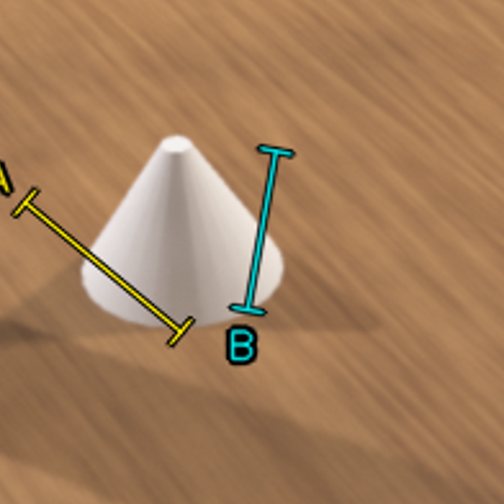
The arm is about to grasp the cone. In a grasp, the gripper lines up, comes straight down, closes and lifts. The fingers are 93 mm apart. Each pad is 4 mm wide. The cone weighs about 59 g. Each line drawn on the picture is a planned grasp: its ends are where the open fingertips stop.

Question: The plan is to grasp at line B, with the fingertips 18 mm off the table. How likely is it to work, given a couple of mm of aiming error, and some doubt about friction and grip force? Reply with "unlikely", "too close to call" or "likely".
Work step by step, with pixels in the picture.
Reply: Open fingertips: (247, 309) and (275, 151)
Way in: clear.
Between the pads: nothing. They close 3 mm to the side of it.
Answer: unlikely
